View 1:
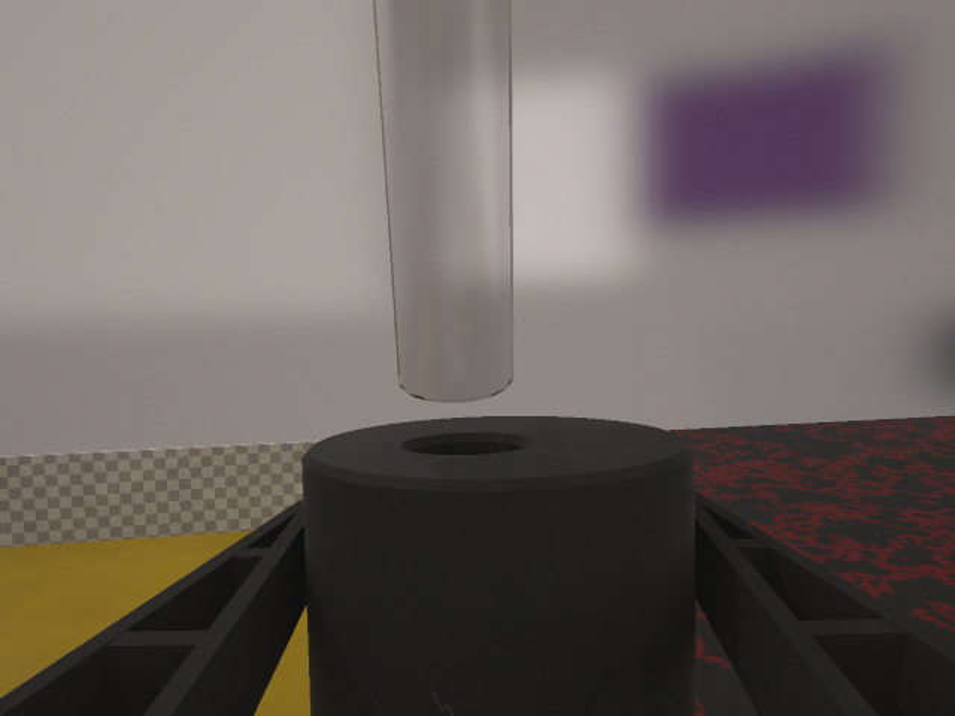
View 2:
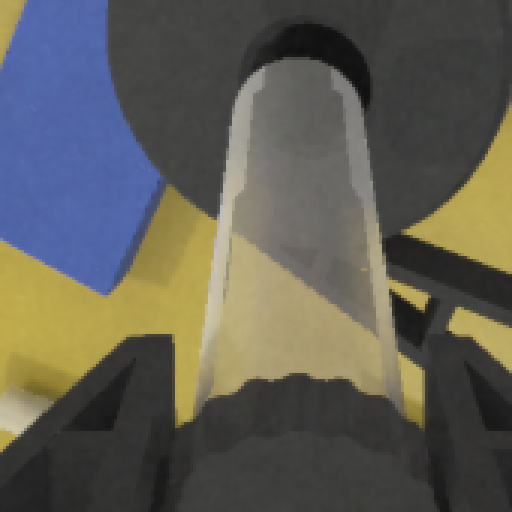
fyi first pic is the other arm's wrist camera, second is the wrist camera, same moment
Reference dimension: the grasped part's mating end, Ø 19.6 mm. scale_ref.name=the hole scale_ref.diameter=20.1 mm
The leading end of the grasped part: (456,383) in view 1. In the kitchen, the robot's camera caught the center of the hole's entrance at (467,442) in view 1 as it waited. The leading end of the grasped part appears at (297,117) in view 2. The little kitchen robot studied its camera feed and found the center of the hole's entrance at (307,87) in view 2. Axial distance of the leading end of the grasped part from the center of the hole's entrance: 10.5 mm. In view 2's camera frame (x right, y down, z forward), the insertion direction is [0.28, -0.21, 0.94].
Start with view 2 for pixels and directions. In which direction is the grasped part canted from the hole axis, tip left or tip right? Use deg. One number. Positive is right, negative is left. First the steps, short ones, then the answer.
Tip at (297,117)
50 mm back along its center line: (298,270)
If it were straight, that would be at (181,226)
The difference has a component of 112.0 px right
At about 8.4 px/mm, that's 112.0 / 8.4 = 13.3 mm
Its rear end leans asin(13.3 / 50) = 15° that way, so its tip points left
Answer: -15
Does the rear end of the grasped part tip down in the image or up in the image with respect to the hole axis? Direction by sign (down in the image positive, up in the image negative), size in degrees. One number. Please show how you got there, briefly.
Tip at (297,117)
50 mm back along its center line: (298,270)
If it were straight, that would be at (181,226)
The difference has a component of 37.9 px down in the image
At about 8.29 px/mm, that's 37.9 / 8.29 = 4.6 mm
Its rear end leans asin(4.6 / 50) = 5° that way, so its tip points up in the image
Answer: +5
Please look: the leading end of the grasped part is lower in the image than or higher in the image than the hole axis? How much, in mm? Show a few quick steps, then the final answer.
Tip at (297,117), hole at (307,87)
Gap along the axis ≈ 10.5 mm
Pushed straight in, it lands at (315,101)
Its miss has a component of 13.5 px down in the image
Scale that way ≈ 6.15 px/mm
Offset = 13.5 / 6.15 = 2.2 mm
Answer: 2.2 mm lower
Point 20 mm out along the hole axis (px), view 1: (464,326)
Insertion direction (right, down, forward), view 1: [0.02, 1.00, 0.04]
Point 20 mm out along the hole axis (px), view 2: (271,119)
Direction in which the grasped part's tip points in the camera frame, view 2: [0.01, -0.30, 0.95]
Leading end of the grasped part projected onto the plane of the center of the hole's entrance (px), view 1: (457,444)
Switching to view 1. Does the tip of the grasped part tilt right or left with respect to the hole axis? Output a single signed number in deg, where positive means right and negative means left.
0
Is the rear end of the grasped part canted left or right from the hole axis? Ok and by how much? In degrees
0 degrees
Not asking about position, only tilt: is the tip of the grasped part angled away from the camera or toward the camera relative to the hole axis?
Away
